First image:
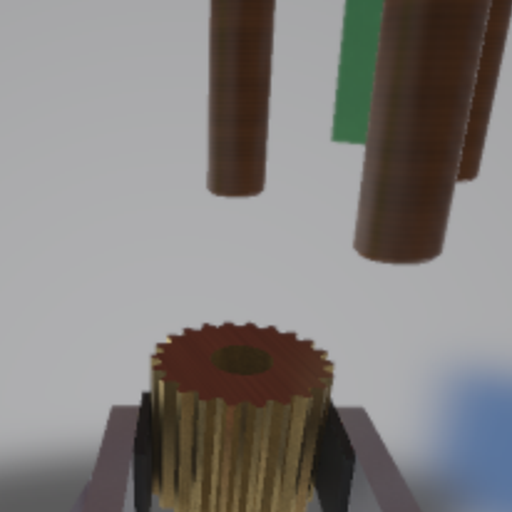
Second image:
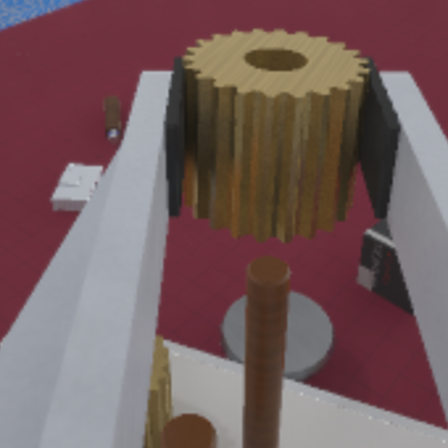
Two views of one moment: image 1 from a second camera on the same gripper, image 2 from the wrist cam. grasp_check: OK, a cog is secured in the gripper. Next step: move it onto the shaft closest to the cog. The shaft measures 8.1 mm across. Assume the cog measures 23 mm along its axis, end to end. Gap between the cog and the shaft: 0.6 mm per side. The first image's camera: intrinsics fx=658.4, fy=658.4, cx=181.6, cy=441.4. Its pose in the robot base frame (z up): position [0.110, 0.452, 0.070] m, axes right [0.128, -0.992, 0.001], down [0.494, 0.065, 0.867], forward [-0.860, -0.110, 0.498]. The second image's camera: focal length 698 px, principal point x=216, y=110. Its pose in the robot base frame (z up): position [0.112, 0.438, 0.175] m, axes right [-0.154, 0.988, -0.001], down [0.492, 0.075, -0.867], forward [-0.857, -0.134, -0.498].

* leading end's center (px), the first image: x=242, y=359
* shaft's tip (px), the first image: x=235, y=193
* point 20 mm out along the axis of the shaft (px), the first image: x=230, y=329
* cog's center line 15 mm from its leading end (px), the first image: x=234, y=443
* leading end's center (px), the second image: x=266, y=192
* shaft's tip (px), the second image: x=268, y=268
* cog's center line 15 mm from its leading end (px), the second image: x=272, y=108
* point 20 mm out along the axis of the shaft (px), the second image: x=272, y=180
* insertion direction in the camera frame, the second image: [0.00, 0.87, 0.50]
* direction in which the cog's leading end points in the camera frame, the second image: [-0.03, 0.90, 0.43]
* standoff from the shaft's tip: 22.2 mm
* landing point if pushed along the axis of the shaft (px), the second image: x=262, y=294
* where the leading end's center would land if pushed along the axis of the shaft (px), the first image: x=249, y=201
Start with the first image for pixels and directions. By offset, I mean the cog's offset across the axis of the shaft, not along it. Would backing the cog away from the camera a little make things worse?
No
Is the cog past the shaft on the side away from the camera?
No
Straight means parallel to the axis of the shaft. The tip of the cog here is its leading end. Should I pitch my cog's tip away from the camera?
Yes.
